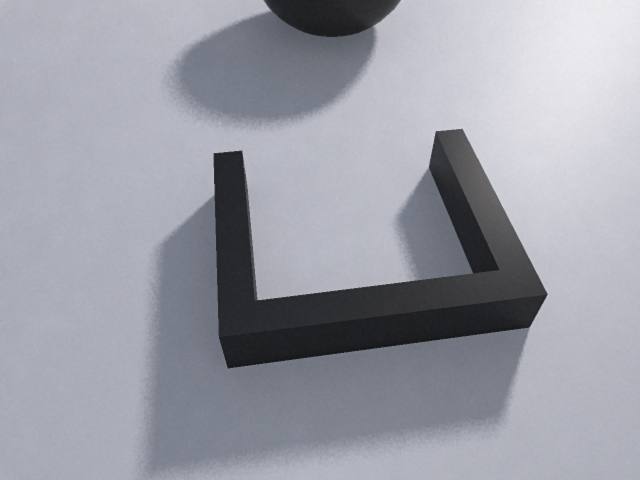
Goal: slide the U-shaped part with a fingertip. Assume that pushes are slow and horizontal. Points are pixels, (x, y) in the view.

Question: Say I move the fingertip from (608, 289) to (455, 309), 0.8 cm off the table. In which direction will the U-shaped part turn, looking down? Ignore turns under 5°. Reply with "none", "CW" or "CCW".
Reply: CW
